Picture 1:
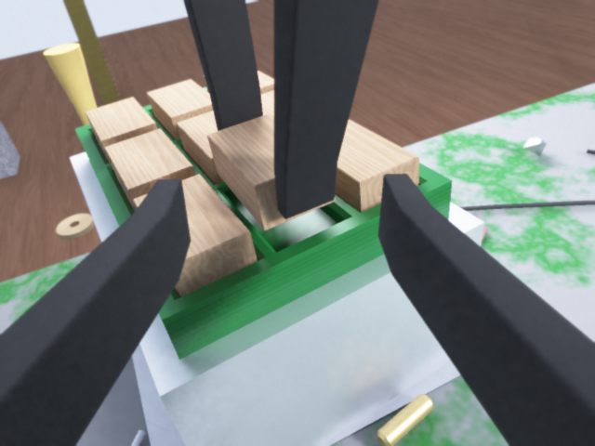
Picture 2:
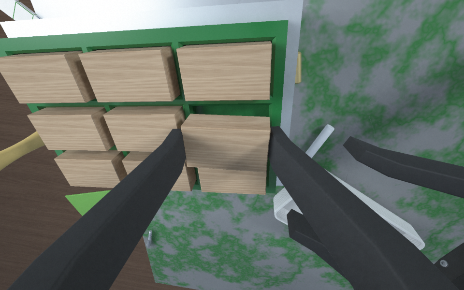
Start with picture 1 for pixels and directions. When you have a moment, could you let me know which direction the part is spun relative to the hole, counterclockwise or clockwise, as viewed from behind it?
Clockwise

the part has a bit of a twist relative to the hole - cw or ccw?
cw

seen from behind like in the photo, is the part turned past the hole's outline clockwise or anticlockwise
clockwise

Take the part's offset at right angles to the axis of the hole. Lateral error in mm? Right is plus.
-2.1 mm
